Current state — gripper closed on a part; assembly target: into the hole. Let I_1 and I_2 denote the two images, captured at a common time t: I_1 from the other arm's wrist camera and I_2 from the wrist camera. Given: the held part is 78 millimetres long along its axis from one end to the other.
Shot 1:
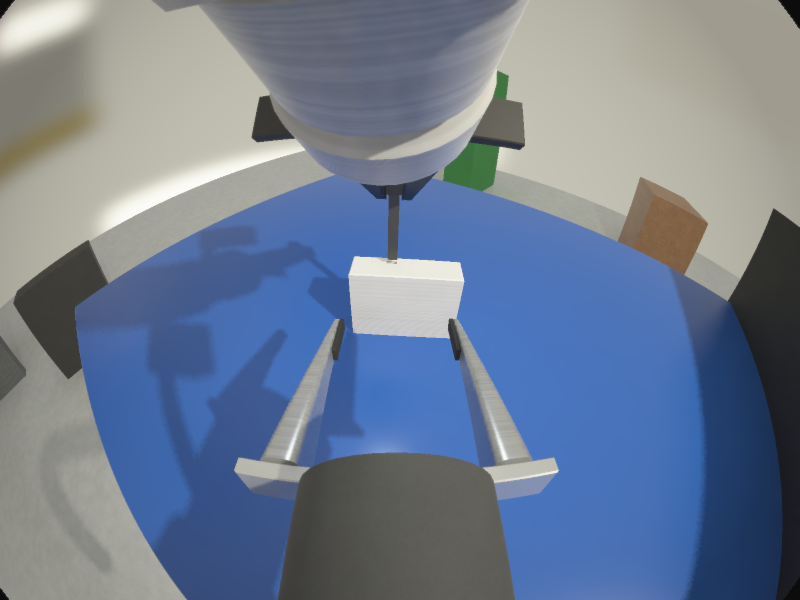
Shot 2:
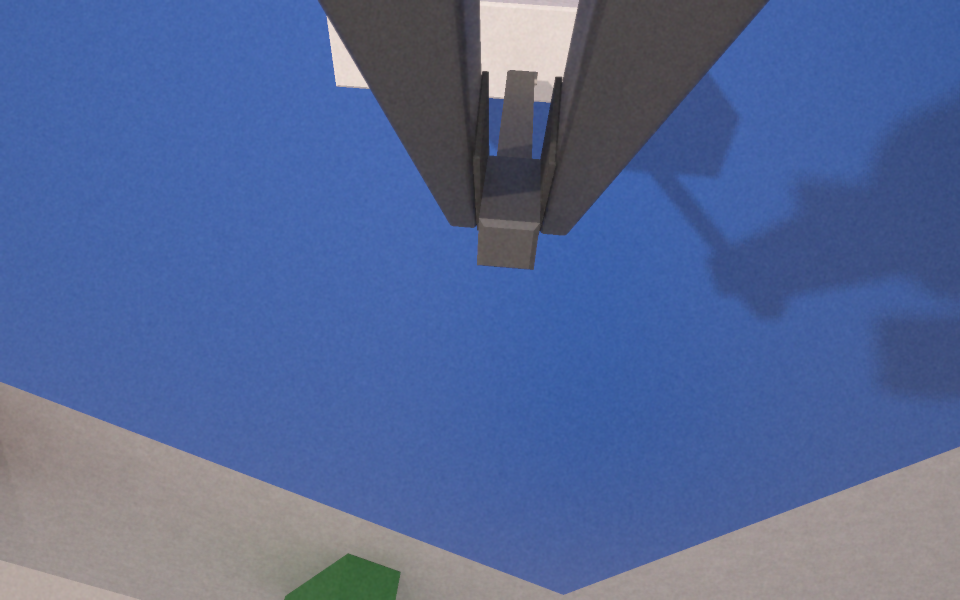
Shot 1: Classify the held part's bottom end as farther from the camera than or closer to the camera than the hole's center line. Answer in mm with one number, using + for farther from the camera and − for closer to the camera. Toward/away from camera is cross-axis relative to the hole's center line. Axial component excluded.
-1.9

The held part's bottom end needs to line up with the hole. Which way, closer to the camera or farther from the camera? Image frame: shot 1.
Farther
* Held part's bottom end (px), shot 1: [392, 258]
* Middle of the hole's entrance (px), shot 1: [391, 262]
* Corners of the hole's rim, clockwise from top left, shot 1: [386, 260], [396, 261], [396, 263], [386, 263]
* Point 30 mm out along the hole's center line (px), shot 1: [392, 228]
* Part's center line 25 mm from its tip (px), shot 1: [393, 230]
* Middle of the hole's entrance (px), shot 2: [523, 77]
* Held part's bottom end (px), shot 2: [520, 77]
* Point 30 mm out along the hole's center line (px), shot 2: [519, 125]
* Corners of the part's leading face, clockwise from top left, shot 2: [507, 70], [534, 72], [533, 84], [506, 82]
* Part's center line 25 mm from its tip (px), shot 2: [517, 116]
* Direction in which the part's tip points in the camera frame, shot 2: [0.09, -0.68, 0.73]
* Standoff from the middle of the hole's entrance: 4.6 mm
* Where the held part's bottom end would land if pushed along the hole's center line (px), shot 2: [521, 70]
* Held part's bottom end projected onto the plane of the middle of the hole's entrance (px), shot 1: [392, 263]
